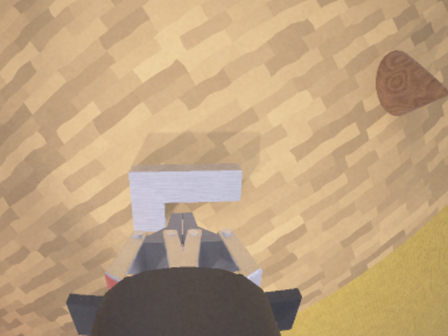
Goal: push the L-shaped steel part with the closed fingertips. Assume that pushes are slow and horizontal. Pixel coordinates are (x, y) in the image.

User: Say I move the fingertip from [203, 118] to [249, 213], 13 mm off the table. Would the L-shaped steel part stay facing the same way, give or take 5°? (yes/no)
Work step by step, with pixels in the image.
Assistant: In the image, it goes mostly down.
The center of mass is at [176, 190].
The push's line passes right of the center of mass.
Pushing down, right of the center of mass, turns it clockwise.
Answer: no
